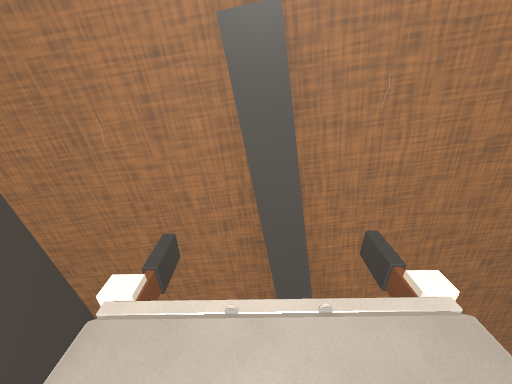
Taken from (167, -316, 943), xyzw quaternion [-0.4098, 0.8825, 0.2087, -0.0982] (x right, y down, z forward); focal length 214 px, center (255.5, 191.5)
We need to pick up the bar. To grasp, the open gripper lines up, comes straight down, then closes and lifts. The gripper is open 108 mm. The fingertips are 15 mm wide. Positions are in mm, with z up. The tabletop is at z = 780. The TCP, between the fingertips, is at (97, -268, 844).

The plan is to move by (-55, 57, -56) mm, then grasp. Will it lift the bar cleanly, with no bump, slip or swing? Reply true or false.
true

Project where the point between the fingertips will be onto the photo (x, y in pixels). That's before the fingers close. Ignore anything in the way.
(256, 269)

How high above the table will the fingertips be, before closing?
8 mm

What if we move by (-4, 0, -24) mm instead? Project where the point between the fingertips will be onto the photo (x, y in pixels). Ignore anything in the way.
(271, 225)

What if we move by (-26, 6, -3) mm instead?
(286, 269)
